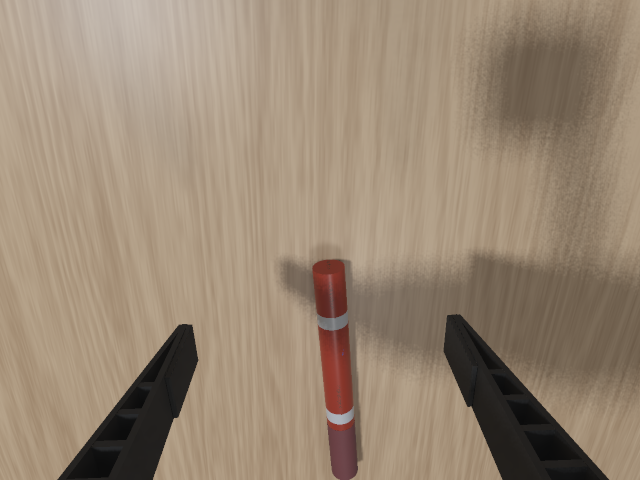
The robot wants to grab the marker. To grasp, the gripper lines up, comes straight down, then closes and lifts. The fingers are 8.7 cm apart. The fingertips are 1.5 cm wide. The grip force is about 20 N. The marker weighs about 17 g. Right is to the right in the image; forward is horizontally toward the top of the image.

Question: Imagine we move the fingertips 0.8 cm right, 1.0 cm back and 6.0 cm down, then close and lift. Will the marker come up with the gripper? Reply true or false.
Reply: false

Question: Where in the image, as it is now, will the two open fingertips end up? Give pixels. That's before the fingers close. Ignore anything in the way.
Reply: [244, 283] and [425, 276]

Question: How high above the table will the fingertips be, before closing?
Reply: 1.5 cm
